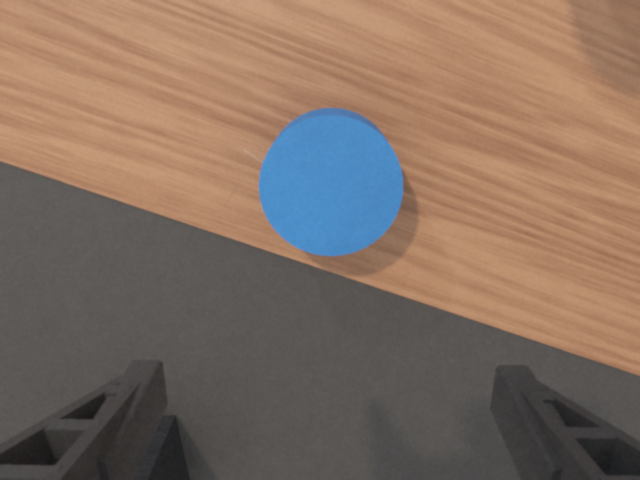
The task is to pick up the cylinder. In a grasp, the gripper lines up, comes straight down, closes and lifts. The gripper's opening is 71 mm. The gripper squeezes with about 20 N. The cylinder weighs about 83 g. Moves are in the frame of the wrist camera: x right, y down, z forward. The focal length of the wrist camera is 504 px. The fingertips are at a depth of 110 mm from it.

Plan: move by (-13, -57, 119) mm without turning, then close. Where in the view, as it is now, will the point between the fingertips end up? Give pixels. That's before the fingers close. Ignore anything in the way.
(295, 185)

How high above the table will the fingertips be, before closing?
20 mm

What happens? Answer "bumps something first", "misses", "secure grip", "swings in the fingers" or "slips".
bumps something first
